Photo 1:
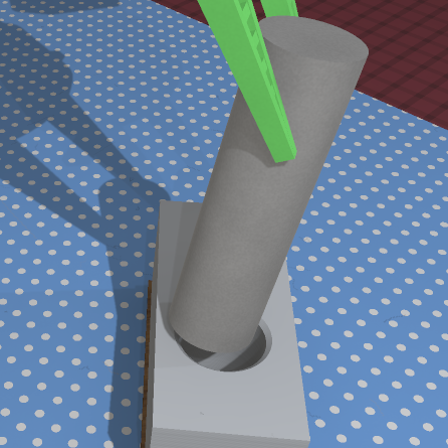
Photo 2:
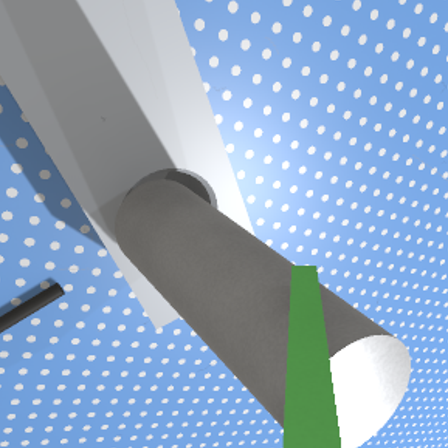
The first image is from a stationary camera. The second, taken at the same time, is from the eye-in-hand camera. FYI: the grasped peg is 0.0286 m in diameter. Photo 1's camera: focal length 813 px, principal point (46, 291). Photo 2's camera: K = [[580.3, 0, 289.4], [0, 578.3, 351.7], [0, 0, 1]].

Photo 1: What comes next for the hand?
Tilt the grasped peg's back end 7° left and 7° towards the camera, pivoting on its tip. Move the grasped peg 0.44 cm right and 0.06 cm towards the camera. Then push it straight in.
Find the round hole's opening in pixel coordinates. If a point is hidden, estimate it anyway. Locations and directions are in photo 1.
(222, 334)
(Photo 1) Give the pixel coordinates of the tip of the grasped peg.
(211, 322)
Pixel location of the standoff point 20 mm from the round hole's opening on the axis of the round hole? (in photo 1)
(231, 291)
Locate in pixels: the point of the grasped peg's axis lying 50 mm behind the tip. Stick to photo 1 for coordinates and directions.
(256, 196)
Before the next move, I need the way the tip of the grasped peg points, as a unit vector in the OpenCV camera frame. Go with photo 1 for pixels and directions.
[-0.14, 0.76, 0.63]
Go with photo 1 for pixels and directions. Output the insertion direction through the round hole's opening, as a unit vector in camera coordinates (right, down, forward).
[0.02, 0.71, 0.70]
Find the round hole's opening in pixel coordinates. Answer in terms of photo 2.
(170, 216)
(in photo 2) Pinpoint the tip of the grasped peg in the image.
(160, 225)
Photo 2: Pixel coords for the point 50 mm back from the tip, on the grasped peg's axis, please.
(237, 293)
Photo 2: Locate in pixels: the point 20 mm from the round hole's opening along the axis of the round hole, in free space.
(191, 249)
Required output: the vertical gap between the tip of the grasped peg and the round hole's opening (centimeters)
0.39 cm
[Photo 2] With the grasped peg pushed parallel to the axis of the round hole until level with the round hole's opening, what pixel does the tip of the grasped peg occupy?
(156, 219)
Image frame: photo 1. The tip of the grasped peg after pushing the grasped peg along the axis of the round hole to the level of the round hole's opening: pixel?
(209, 330)
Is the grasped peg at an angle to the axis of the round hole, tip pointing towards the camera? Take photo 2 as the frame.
No
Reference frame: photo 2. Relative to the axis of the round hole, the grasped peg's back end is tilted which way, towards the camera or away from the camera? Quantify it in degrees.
Towards, 5°
